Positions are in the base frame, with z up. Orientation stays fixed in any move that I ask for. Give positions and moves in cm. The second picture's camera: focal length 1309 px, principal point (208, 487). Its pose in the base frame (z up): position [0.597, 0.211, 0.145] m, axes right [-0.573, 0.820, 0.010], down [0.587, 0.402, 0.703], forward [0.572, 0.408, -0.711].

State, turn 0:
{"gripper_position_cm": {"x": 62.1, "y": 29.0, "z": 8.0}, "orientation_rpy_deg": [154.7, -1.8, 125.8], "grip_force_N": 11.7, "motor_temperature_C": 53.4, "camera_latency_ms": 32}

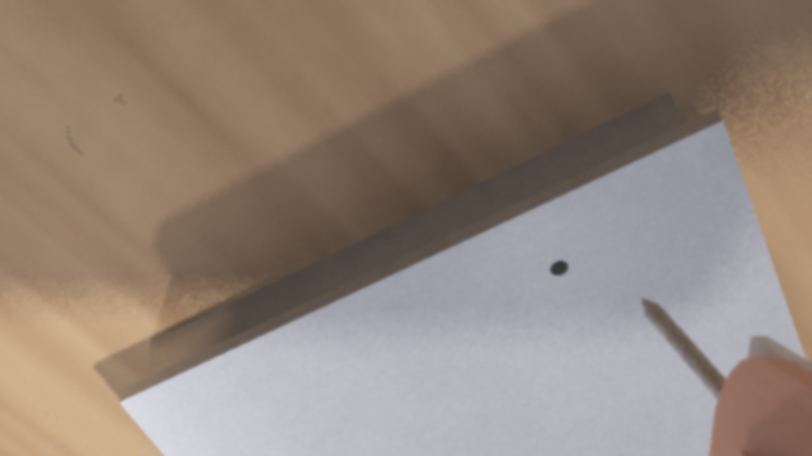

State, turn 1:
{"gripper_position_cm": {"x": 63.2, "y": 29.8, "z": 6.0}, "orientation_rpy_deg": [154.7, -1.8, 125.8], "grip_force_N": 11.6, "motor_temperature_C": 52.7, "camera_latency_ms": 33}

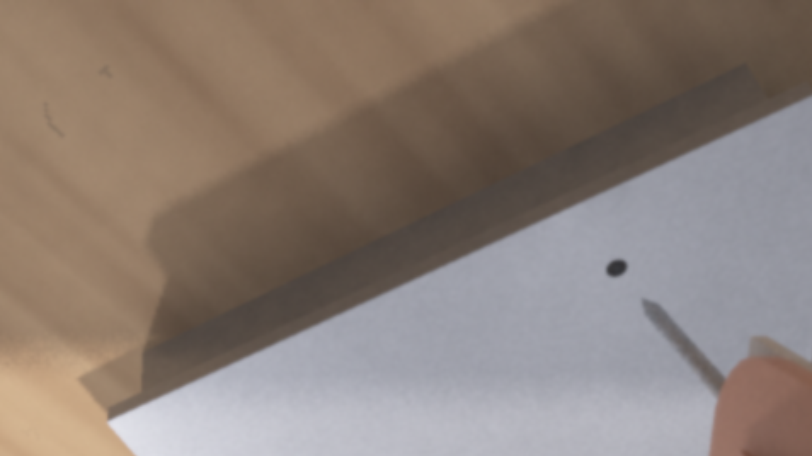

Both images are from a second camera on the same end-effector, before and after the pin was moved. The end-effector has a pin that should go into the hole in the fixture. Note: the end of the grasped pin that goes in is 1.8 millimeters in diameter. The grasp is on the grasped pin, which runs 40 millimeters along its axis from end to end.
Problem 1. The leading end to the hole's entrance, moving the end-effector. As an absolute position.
{"x": 63.4, "y": 29.9, "z": 5.1}
